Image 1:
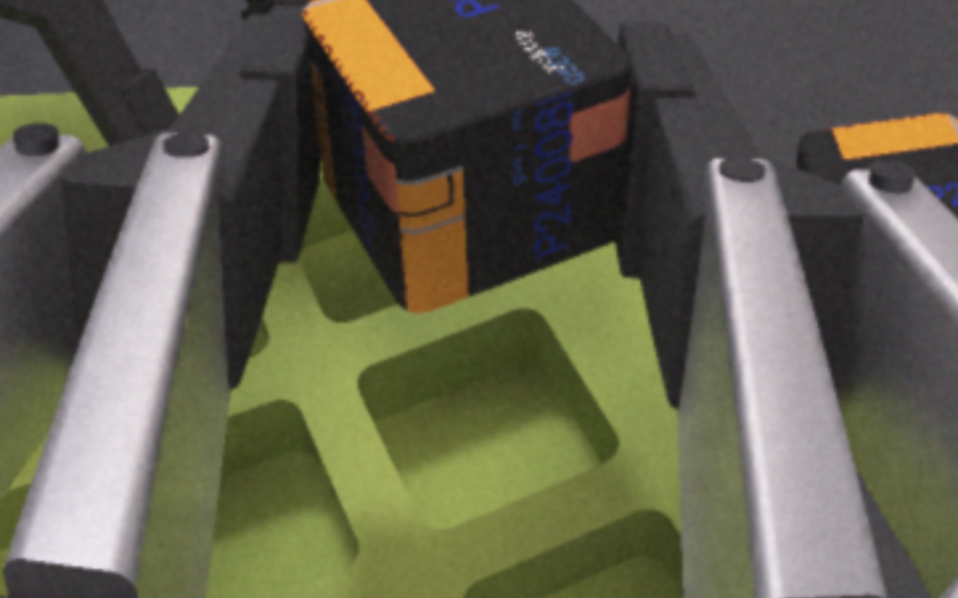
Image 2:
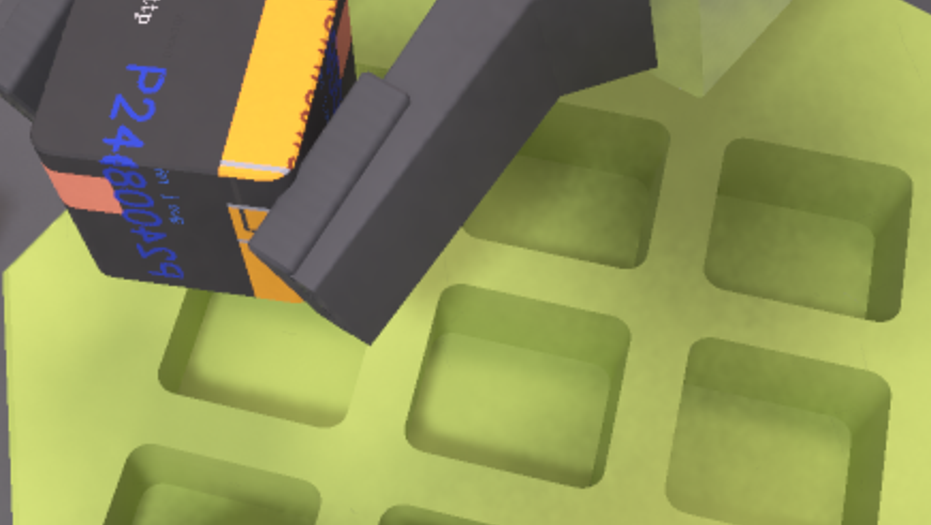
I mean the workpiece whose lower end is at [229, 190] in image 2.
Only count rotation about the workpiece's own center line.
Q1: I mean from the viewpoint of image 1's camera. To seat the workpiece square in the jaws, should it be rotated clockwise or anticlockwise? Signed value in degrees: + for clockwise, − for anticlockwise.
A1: 27
